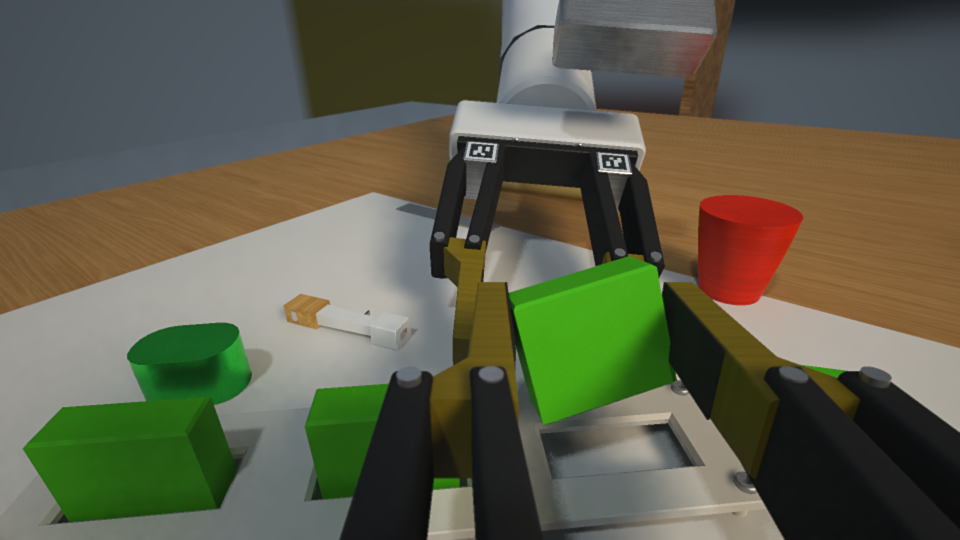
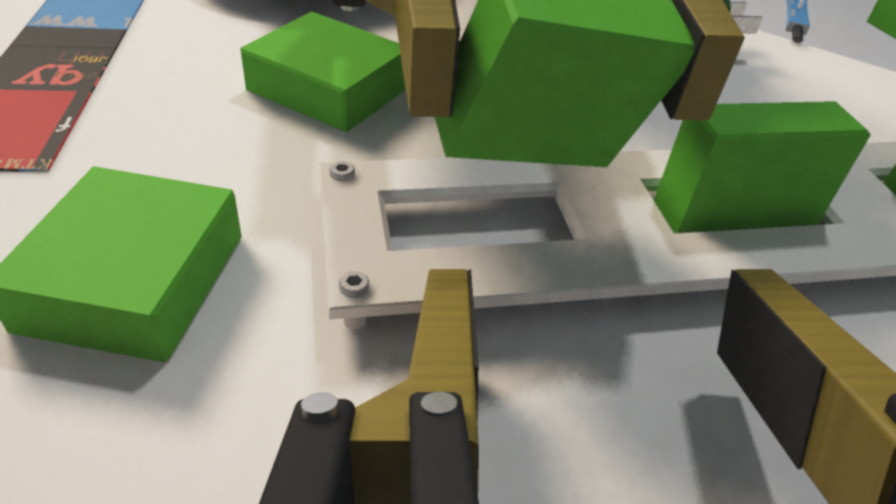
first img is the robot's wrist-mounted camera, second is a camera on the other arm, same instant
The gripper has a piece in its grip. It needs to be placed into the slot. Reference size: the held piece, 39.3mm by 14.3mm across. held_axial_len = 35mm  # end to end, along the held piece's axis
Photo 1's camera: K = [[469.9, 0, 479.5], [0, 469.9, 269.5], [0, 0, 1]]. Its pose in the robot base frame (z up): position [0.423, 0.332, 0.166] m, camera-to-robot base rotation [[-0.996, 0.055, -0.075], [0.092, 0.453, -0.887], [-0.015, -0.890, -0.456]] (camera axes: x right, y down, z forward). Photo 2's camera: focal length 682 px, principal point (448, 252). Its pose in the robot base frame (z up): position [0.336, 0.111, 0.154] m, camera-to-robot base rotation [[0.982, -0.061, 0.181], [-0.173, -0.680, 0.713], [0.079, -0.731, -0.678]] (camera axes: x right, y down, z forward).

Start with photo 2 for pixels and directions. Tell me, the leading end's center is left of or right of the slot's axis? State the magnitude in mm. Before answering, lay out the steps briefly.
Leading end at (519, 139), slot at (480, 214)
Gap along the axis ≈ 20.7 mm
Pushed straight in, it lands at (506, 212)
Its miss has a component of 26.1 px right
Scale that way ≈ 4.21 px/mm
Offset = 26.1 / 4.21 = 6.2 mm
So: right, 6.2 mm
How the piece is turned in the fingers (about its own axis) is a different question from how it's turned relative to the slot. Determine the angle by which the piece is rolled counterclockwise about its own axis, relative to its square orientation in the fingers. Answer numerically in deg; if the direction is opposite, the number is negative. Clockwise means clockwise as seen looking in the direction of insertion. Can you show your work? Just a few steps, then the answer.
Across its leading end, its midline runs from (440, 133) to (591, 145)
Square in the fingers, that would run from (438, 123) to (594, 155)
So it's rolled about 9° counterclockwise
So: 9
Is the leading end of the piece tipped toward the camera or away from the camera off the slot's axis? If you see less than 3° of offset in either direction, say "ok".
away
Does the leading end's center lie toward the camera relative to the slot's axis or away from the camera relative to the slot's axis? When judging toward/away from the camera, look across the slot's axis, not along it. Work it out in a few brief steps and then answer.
Photo 2: leading end at (519, 139), slot at (480, 214)
Photo 1: leading end at (601, 393), slot at (615, 443)
Let g be the gap along the axis, d the offset away from photo 2's camera, and s the offset to the right in photo 2
s ≈ 6.2 mm
In photo 2 it looks 17.3 mm out along the axis: 0.78 g + 0.63 d - 0.02 s = 17.3
In photo 1 it looks 12.5 mm out along the axis: 0.7 g - 0.71 d - 0.09 s = 12.5
Solving: g = 20.7 mm, d = 2.0 mm
So: away
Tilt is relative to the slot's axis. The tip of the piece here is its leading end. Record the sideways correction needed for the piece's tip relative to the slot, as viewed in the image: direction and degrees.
Right, 17°
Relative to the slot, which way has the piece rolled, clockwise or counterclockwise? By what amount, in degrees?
counterclockwise, 5°
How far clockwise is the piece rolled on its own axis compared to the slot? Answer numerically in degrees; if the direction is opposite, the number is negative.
-5
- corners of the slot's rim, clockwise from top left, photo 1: (539, 426), (669, 415), (698, 462), (552, 475)
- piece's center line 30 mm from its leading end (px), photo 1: (579, 297)
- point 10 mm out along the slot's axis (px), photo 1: (618, 419)
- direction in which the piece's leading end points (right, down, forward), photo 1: [0.26, 0.94, 0.23]
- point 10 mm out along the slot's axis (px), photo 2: (485, 180)
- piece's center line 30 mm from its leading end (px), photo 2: (587, 31)
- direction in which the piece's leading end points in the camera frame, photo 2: [-0.33, 0.54, 0.77]
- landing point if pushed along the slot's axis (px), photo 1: (594, 445)
